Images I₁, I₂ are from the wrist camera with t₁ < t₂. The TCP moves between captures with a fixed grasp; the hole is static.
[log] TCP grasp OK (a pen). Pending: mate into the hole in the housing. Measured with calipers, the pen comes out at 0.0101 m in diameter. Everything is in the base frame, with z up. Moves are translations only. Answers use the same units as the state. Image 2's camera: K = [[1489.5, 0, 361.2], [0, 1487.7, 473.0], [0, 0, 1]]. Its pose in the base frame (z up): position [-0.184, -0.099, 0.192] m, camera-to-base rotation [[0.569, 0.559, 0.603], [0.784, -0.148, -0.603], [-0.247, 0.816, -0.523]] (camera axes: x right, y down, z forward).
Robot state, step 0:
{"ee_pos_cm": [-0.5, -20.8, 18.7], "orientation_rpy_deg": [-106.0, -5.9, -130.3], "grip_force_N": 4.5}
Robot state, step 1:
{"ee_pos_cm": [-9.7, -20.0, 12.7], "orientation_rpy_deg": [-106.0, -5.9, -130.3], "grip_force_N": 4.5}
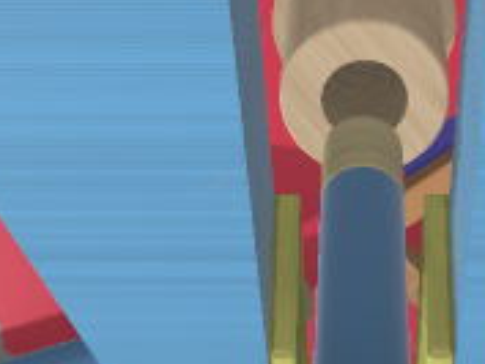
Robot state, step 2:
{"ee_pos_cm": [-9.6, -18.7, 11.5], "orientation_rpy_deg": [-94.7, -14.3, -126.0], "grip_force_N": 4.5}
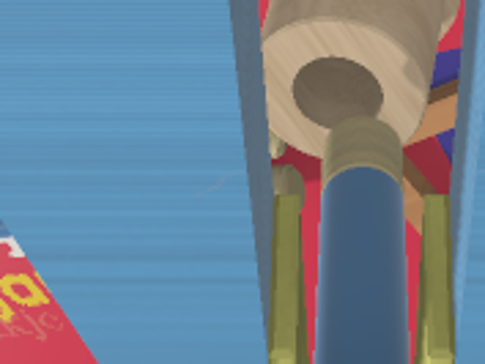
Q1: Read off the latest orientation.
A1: [-94.7, -14.3, -126.0]
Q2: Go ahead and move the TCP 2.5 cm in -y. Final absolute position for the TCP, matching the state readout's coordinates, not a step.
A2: [-9.6, -21.2, 11.5]
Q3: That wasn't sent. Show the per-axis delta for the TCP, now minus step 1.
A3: [0.1, 1.3, -1.2]
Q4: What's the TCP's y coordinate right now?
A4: -18.7
